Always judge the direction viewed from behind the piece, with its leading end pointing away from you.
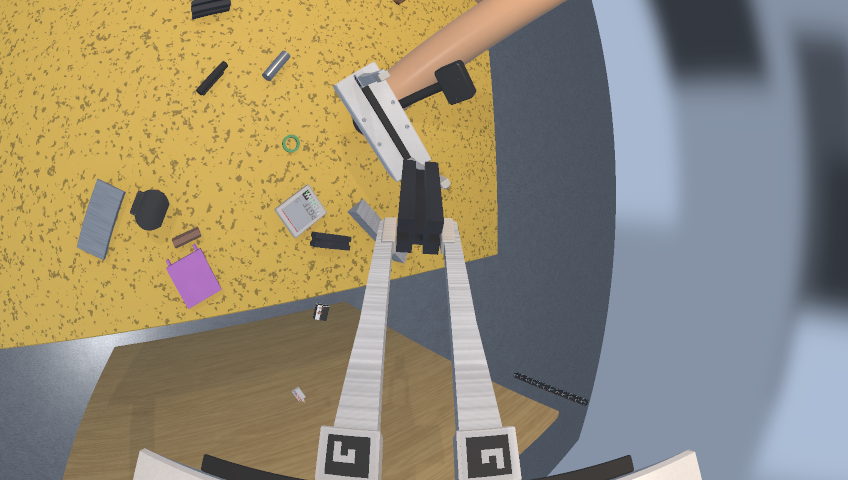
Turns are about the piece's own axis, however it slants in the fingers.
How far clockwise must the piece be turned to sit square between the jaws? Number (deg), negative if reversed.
-5
